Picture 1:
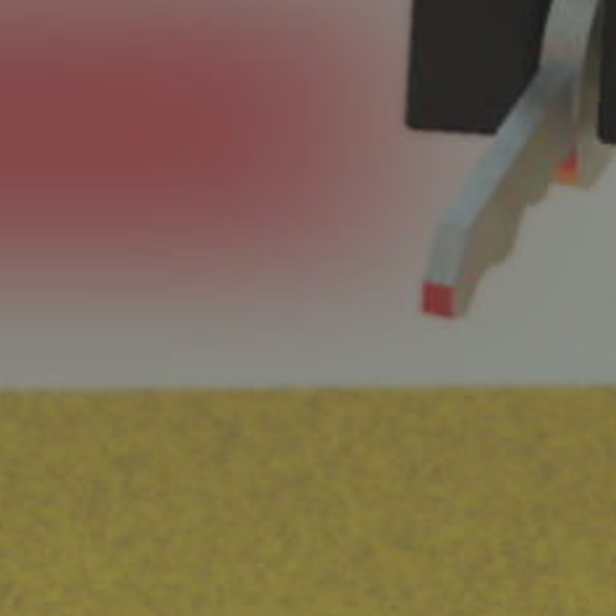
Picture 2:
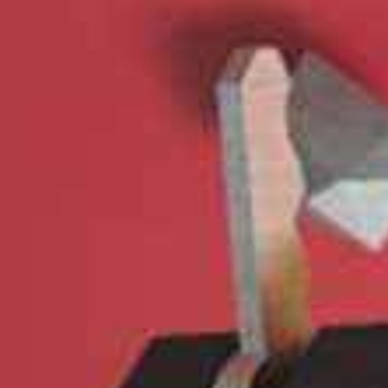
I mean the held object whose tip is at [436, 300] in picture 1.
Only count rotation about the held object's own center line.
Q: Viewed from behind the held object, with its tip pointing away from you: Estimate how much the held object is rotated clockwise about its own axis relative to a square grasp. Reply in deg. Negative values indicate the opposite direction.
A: -8.8

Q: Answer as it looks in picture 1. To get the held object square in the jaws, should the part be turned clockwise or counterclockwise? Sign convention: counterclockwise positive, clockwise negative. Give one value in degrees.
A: 8.8

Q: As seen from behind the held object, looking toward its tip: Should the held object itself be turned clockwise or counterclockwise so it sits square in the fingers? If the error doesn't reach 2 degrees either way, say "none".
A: clockwise
